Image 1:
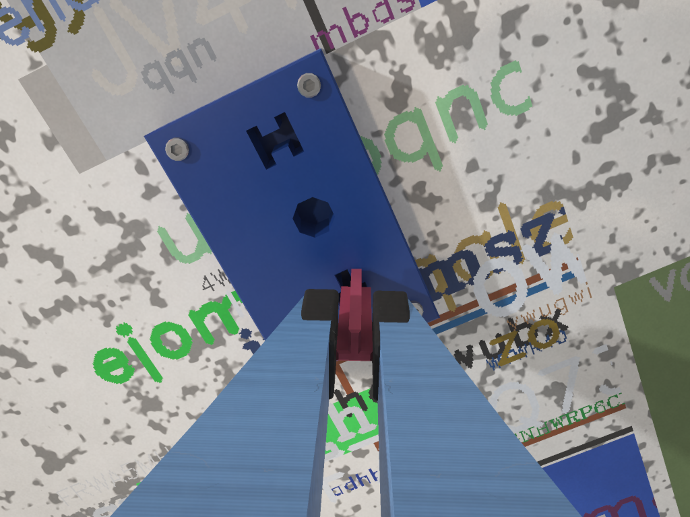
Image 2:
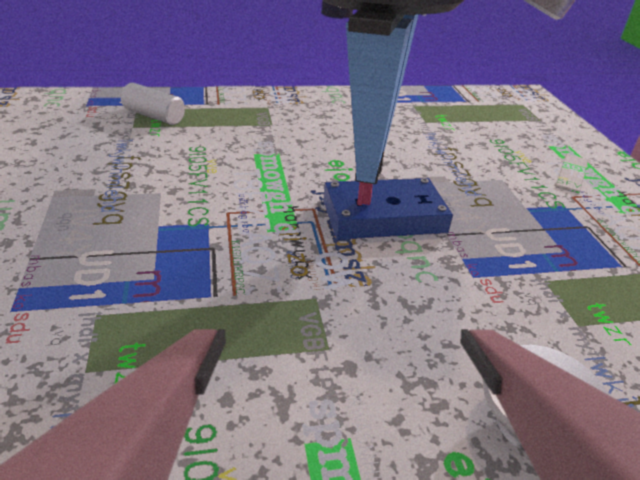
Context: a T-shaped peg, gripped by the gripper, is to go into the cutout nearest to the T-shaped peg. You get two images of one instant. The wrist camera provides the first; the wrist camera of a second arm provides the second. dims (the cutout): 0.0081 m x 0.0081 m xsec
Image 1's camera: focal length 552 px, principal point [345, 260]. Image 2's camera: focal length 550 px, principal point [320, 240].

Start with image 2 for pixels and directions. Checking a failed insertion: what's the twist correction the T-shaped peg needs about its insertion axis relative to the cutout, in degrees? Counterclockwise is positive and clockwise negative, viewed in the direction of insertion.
25°

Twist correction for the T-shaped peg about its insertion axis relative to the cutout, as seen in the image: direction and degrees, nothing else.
counterclockwise 25°

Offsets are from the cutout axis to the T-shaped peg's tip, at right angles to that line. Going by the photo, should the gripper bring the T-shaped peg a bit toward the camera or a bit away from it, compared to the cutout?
A bit away from the camera, 2.0 mm.

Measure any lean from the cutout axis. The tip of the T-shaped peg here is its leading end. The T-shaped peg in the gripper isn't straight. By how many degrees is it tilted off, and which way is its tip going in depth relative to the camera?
5°, tip toward the camera

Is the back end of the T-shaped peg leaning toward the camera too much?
No

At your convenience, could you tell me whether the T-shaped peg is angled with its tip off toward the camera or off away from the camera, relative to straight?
Toward

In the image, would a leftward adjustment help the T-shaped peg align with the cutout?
Yes

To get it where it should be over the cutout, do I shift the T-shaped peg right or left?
left
